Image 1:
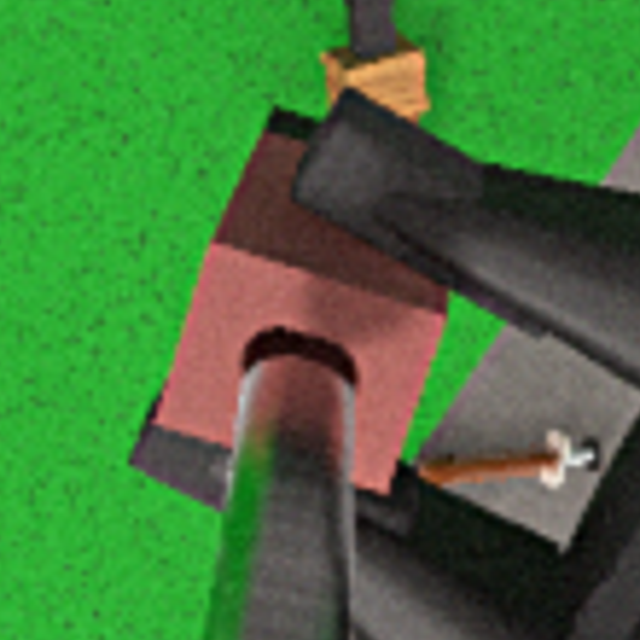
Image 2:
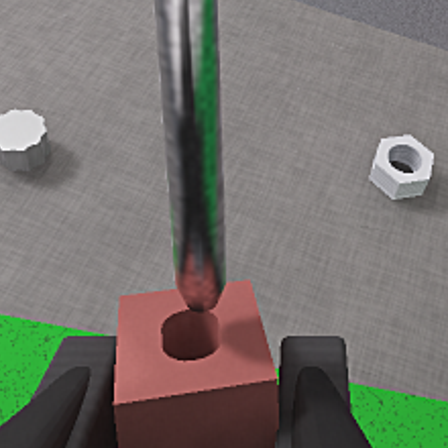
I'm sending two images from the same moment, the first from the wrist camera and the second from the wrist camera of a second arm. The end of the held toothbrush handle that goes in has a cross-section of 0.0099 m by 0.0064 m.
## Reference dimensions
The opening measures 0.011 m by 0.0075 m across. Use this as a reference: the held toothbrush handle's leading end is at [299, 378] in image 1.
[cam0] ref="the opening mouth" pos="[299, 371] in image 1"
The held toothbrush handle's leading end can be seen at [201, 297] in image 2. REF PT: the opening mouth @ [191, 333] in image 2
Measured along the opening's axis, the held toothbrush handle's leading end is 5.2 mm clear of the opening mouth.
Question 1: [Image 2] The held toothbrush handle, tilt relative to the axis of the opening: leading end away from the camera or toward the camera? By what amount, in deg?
4° away
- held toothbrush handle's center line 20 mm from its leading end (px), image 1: [290, 483]
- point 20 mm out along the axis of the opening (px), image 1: [272, 466]
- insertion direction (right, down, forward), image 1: [-0.03, -0.37, 0.93]
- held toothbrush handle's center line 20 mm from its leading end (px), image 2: [193, 156]
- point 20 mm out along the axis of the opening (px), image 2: [181, 192]
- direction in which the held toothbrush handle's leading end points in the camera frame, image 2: [-0.01, 0.92, 0.39]
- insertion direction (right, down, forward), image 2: [0.00, 0.95, 0.32]
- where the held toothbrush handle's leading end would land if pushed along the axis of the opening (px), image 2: [203, 332]
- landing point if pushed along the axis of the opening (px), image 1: [306, 356]
